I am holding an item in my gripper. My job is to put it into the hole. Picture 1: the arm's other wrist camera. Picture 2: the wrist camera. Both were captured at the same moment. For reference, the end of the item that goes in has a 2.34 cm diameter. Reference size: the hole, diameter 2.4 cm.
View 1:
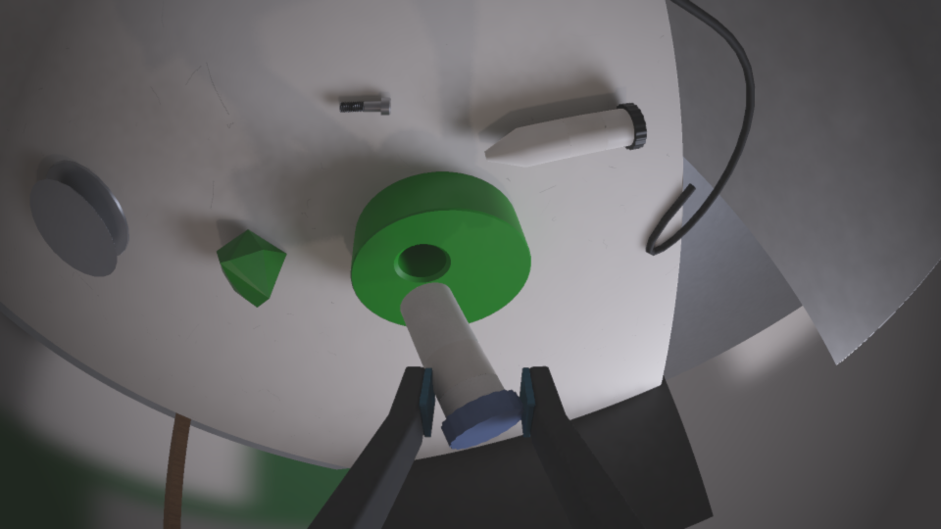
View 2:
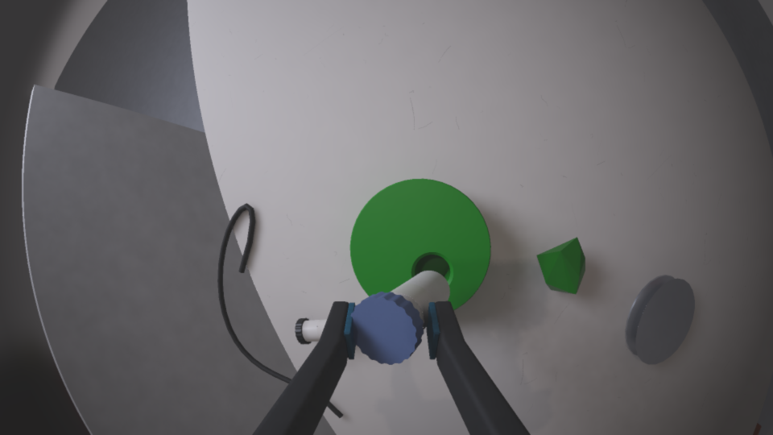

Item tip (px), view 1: (425, 300)
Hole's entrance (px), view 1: (422, 264)
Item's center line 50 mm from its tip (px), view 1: (474, 401)
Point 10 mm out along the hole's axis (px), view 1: (423, 280)
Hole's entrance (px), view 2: (432, 272)
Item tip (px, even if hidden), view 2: (430, 289)
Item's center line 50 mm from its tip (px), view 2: (394, 321)
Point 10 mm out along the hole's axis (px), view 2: (431, 276)
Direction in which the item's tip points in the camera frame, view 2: [0.44, -0.04, 0.90]
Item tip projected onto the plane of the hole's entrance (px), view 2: (431, 279)
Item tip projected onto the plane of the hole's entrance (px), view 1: (421, 257)

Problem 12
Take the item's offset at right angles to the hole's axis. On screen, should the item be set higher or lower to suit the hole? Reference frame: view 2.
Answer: higher

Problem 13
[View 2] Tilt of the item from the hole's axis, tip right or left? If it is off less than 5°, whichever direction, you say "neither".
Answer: Right

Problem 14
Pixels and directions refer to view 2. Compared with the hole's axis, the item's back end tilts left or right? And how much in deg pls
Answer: Left, 16°

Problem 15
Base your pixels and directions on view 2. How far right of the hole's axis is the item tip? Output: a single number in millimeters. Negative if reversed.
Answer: -0.3

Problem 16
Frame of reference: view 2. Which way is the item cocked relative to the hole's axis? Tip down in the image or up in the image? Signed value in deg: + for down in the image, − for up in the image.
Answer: -1
